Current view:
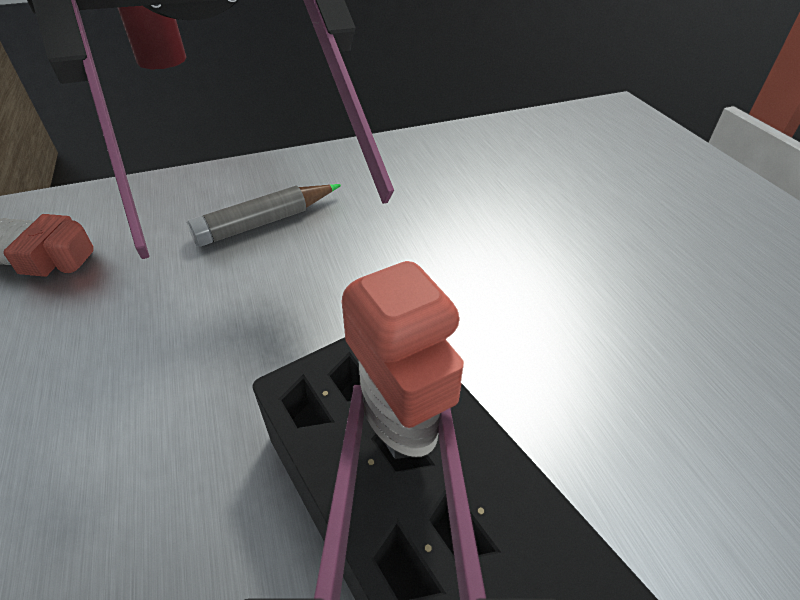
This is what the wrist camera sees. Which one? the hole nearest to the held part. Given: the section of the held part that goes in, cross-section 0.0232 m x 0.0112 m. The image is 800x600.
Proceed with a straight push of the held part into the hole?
Not yet. Roll the held part 3 degrees anticlockwise, as seen from its tail end. Then slide it straight in.

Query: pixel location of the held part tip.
(398, 440)

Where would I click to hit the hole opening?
(398, 446)

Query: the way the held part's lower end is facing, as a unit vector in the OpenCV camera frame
[-0.01, 0.71, 0.70]

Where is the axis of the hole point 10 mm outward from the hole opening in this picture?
(398, 430)

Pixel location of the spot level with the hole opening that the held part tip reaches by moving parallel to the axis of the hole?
(398, 446)

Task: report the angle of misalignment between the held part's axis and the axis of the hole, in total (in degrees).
1 degree
